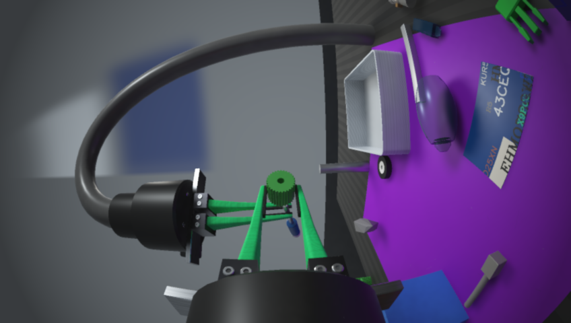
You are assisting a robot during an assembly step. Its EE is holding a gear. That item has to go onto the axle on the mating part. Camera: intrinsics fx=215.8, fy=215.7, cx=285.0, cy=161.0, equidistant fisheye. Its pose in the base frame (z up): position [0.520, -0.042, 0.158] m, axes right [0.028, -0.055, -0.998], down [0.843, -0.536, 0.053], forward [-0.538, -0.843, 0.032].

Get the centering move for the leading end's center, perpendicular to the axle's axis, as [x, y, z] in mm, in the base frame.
[-1.2, 0.0, 0.4]
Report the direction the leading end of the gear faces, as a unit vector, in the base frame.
[0.21, -0.98, 0.06]
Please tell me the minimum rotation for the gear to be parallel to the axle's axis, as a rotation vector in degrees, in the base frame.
[8, 1, -12]
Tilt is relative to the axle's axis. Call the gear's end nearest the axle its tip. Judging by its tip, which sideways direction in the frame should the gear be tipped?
Right
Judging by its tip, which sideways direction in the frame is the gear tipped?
Left
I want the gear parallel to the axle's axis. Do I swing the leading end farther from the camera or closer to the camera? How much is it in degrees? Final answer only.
farther, 9 deg
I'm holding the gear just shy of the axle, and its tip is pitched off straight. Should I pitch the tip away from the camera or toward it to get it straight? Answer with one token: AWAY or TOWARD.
AWAY
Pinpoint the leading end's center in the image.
x=281, y=195
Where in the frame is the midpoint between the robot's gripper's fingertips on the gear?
x=280, y=186
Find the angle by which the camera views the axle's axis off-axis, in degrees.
22 deg
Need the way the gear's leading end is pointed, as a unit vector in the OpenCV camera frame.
[0.00, 0.70, 0.71]
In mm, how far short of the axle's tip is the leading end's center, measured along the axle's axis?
Hard to tell from this far: roughly 11 to 33 mm. A closer look would help.
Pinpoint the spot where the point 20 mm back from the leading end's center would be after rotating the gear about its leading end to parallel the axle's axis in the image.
x=277, y=185
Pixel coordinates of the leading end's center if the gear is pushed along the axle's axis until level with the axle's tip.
x=285, y=206
